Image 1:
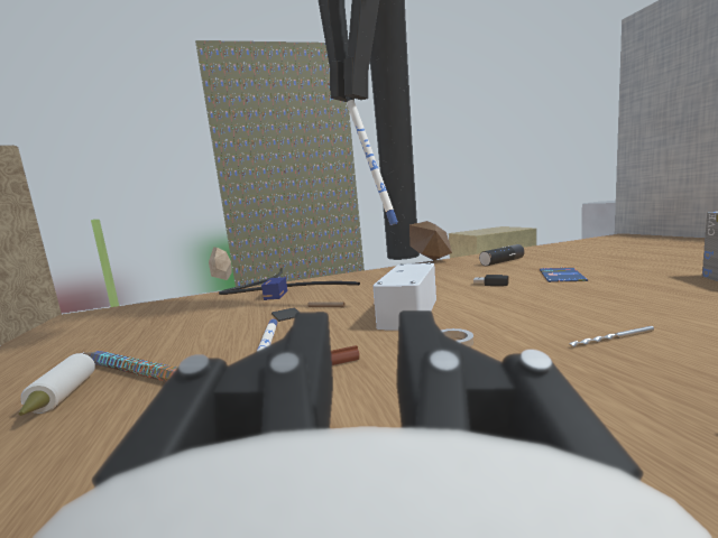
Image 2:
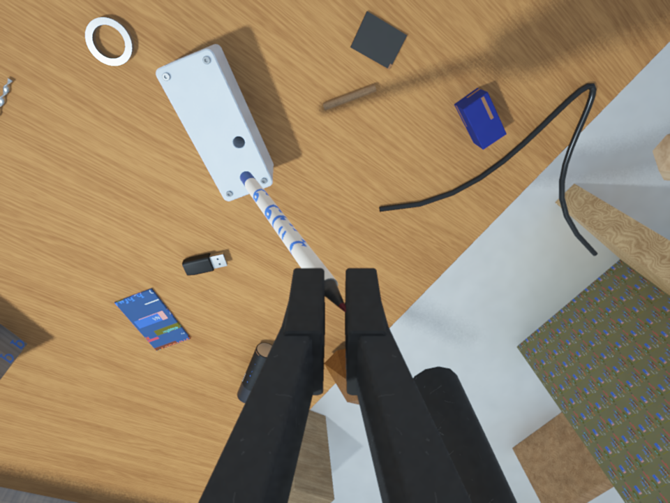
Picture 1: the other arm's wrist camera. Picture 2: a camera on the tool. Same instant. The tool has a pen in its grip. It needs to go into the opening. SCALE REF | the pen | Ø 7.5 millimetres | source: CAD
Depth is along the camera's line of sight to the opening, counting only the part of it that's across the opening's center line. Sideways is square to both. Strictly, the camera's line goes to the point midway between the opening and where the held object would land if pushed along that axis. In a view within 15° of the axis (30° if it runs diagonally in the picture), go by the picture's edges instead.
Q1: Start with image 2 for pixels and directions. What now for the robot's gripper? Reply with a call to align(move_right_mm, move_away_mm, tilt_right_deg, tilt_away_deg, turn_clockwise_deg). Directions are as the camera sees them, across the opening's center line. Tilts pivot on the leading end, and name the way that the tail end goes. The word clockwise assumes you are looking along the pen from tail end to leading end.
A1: align(-9.1, -5.3, -16, 7, 0)
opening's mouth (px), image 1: [399, 271]
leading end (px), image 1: [394, 224]
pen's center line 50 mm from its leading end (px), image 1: [376, 173]
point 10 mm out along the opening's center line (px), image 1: [398, 260]
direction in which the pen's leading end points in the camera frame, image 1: [0.34, 0.94, 0.00]
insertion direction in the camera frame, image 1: [0.09, 0.98, 0.19]
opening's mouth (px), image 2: [239, 142]
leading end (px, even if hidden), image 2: [245, 176]
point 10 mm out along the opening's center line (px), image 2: [237, 146]
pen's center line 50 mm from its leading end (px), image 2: [270, 209]
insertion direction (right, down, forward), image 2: [-0.11, -0.52, 0.85]
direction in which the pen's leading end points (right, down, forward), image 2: [-0.41, -0.47, 0.78]
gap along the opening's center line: 42.6 mm
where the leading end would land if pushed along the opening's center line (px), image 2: [250, 154]
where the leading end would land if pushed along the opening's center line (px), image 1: [397, 269]
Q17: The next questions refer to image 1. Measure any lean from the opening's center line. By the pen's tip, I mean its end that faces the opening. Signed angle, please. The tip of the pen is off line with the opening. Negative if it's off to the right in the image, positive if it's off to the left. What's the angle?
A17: -15°
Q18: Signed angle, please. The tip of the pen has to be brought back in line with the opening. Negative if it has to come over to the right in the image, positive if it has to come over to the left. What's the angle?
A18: 15°
